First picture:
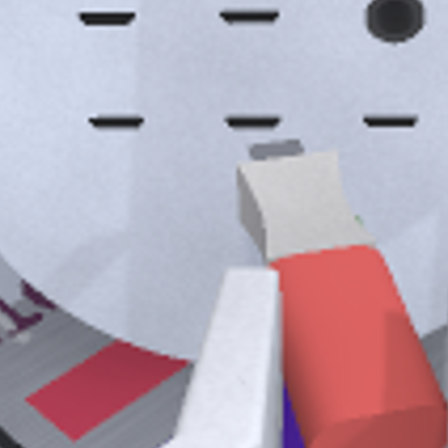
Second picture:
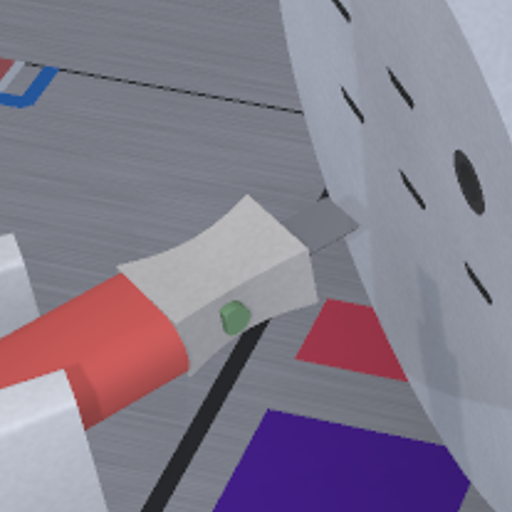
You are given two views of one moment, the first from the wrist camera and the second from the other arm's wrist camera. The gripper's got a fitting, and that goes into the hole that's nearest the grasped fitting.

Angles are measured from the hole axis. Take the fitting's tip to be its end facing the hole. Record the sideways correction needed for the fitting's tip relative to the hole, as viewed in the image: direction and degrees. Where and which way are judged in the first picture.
Right, 12°
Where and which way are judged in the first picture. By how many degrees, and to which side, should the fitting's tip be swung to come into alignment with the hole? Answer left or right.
12 degrees, right
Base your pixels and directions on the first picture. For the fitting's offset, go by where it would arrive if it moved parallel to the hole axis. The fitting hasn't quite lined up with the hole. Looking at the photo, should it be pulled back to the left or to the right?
It should be pulled back to the left.
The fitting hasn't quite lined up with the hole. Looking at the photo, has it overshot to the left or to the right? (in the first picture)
It has overshot to the right.
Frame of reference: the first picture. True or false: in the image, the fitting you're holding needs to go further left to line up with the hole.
True
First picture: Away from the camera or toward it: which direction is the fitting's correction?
Away from the camera.
